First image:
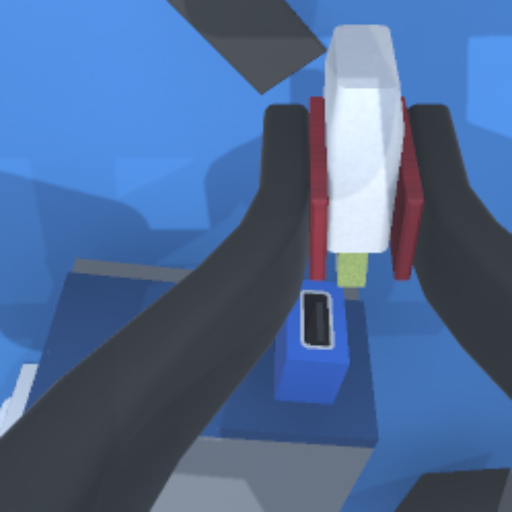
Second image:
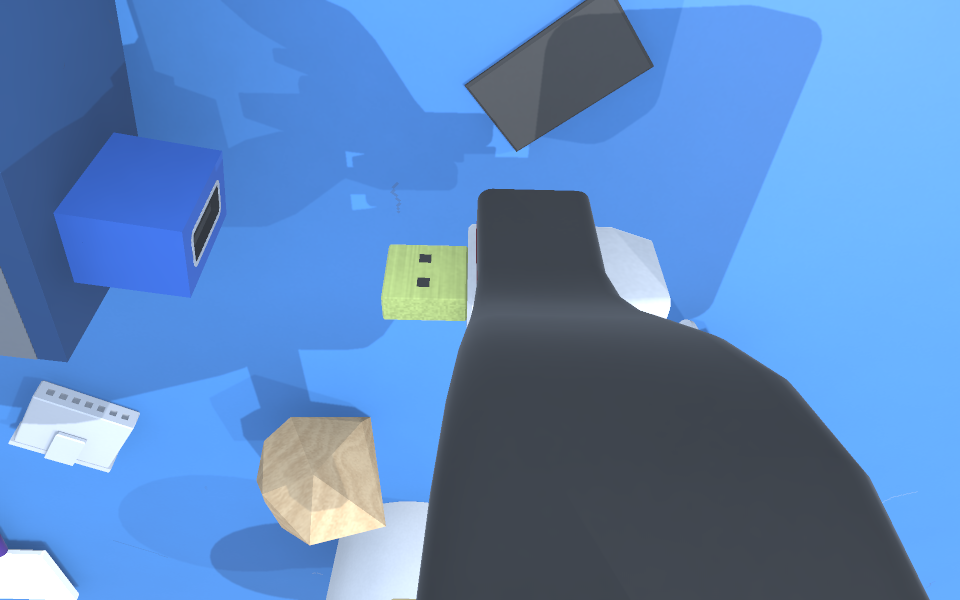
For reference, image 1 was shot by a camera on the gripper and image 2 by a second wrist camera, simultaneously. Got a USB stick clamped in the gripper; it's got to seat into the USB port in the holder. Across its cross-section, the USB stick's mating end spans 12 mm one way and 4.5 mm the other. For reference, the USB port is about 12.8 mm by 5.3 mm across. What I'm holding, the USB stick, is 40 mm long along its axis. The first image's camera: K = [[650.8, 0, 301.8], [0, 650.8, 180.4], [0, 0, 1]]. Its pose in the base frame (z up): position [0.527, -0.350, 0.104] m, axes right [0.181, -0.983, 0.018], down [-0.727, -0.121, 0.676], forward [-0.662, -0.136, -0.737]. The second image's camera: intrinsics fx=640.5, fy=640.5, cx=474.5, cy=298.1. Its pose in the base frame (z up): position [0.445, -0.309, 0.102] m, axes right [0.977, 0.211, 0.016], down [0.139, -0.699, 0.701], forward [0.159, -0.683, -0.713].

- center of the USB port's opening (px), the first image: [316, 318]
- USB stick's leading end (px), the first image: [349, 258]
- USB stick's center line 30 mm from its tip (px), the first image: [360, 117]
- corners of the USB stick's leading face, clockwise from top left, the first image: [334, 232], [360, 232], [365, 287], [337, 287]
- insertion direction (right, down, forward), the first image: [-0.18, 0.73, 0.66]
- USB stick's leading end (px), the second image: [386, 280]
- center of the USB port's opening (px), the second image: [206, 222]
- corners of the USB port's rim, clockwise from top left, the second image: [217, 183], [219, 210], [195, 263], [192, 235]
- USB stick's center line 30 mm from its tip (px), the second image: [588, 285]
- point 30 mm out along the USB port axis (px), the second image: [407, 252]
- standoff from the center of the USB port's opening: 27 mm
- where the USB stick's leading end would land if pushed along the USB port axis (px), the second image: [192, 252]
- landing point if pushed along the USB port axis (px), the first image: [317, 349]
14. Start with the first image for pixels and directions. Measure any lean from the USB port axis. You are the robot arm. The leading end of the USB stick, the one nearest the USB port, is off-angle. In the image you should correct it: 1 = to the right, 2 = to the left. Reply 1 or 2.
2
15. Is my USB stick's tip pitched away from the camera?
Yes.
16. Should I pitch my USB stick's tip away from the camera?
No.
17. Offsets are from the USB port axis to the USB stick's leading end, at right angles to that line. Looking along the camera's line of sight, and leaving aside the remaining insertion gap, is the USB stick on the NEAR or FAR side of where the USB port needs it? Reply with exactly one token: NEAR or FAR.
NEAR
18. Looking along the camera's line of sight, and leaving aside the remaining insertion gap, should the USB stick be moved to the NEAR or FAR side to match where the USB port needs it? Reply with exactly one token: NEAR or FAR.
FAR
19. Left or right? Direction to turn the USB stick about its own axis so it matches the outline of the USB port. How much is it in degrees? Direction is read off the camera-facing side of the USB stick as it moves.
right, 1°
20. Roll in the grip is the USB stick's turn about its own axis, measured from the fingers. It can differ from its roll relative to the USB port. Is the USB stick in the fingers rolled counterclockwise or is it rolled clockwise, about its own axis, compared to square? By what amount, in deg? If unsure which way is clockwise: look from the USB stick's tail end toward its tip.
0°
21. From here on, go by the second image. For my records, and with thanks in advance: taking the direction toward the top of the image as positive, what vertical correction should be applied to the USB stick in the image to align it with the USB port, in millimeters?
+5 mm
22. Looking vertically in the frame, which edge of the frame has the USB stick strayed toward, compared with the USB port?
The bottom edge
